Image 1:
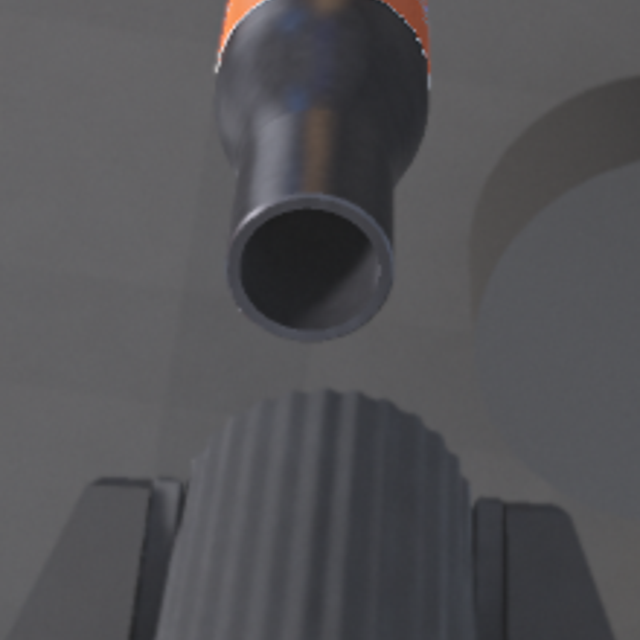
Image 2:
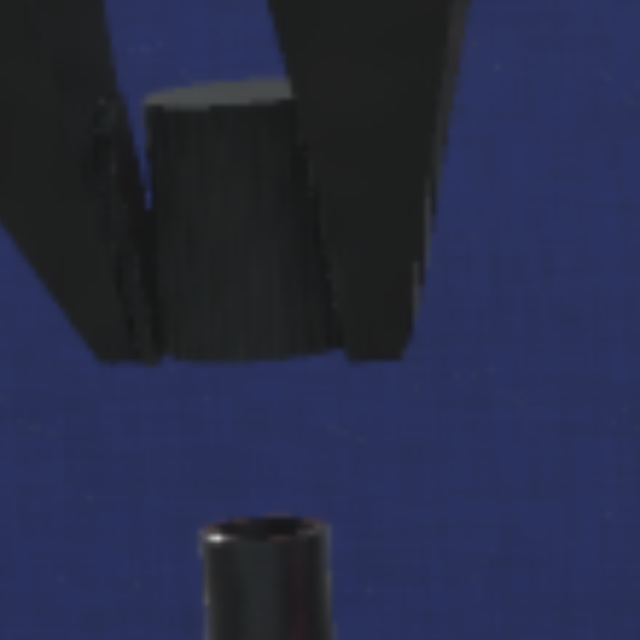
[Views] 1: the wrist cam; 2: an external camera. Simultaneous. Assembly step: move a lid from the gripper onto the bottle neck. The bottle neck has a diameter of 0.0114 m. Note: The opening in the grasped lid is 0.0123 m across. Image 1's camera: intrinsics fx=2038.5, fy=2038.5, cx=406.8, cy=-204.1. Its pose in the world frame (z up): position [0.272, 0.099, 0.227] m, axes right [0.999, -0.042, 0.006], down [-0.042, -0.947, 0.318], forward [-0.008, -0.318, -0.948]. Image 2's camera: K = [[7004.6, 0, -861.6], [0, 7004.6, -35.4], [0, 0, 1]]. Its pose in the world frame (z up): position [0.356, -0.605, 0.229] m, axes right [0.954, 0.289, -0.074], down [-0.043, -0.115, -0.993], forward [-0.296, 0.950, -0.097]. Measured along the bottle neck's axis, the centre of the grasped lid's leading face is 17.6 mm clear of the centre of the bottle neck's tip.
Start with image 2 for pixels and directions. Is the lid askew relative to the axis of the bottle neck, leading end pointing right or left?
Right
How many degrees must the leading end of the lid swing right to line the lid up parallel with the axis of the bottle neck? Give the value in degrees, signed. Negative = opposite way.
-1.5
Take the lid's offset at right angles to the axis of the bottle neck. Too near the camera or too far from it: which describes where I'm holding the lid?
Too near the camera.
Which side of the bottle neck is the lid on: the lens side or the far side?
the lens side
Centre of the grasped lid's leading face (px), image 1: (328, 511)
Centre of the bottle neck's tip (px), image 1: (309, 270)
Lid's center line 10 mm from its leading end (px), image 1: (318, 630)
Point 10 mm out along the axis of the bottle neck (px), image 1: (302, 356)
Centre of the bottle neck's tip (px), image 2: (263, 527)
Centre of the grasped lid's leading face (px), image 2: (260, 346)
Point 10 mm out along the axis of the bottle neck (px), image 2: (257, 419)
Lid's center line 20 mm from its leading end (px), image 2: (241, 126)
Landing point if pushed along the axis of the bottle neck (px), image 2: (272, 539)
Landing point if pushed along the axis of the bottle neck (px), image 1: (336, 342)
